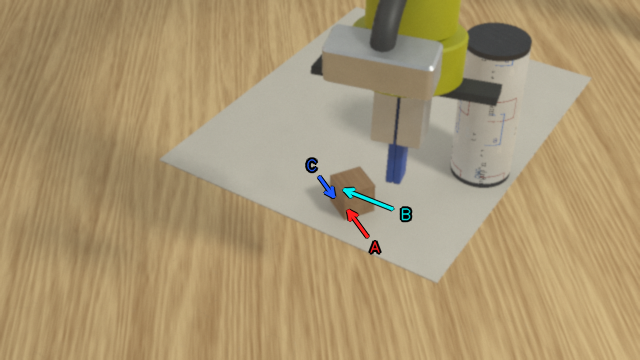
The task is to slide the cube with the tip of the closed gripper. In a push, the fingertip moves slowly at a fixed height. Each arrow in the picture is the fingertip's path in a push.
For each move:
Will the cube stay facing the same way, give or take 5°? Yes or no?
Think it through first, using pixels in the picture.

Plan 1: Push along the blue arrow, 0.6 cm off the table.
Center of mass: [352, 193]
Path: [319, 177] to [333, 196]
Looking along the push, its line passes 1.2 cm right of the center of mass.
Pushing on the right turns it counterclockwise.
Answer: No
